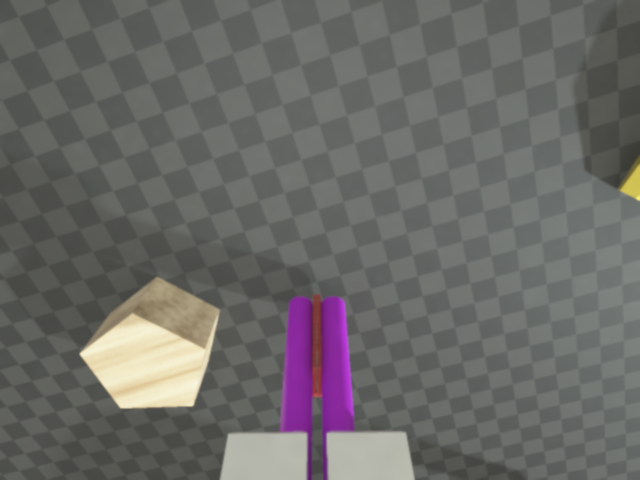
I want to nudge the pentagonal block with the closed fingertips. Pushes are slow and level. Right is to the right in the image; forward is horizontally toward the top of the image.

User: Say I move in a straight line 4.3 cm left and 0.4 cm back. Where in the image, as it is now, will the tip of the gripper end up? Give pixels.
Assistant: [191, 317]

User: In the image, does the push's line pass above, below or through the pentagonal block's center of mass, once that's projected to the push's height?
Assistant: Above it

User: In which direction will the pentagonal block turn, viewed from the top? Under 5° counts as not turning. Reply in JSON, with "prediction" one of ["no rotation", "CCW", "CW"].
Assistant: {"prediction": "CCW"}

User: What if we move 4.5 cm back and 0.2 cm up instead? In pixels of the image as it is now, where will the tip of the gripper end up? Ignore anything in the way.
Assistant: [317, 409]

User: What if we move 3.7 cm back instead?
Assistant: [317, 390]
